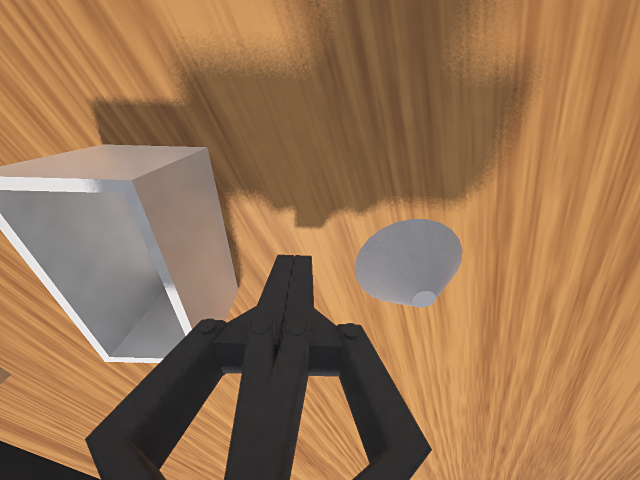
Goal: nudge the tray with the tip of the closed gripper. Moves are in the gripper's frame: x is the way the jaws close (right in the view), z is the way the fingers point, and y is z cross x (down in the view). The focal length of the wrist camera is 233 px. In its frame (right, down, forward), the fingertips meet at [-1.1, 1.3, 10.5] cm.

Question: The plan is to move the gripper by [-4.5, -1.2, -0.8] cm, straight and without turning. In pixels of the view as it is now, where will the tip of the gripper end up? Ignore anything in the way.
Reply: [176, 254]

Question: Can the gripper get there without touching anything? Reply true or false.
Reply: false

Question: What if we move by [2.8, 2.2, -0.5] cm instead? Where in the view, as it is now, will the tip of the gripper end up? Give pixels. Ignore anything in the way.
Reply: [353, 313]

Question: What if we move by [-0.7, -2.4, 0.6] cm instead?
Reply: [279, 214]

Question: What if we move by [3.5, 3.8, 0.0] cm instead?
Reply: [362, 327]

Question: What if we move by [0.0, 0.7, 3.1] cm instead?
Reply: [300, 244]

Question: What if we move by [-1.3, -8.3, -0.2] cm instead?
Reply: [236, 15]

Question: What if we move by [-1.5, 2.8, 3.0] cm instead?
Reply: [276, 272]
